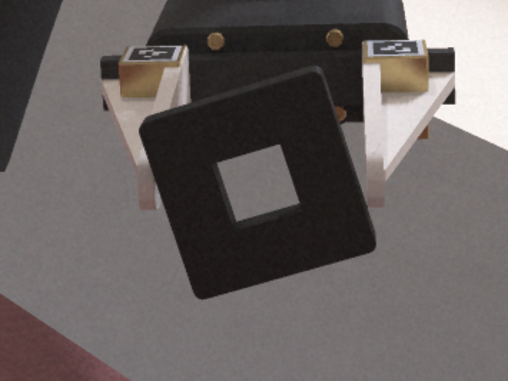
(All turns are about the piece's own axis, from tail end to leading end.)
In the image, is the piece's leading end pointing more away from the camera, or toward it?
toward
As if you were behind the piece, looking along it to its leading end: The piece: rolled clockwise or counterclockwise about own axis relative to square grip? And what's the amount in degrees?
clockwise, 16 deg
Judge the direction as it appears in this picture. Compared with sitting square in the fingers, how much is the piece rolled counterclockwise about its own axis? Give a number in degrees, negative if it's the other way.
16
